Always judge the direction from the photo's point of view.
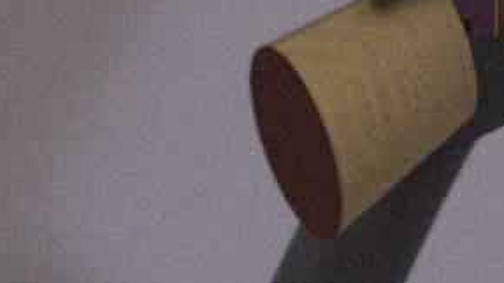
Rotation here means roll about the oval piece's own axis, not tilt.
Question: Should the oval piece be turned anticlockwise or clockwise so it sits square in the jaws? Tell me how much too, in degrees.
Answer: Clockwise, 19 deg
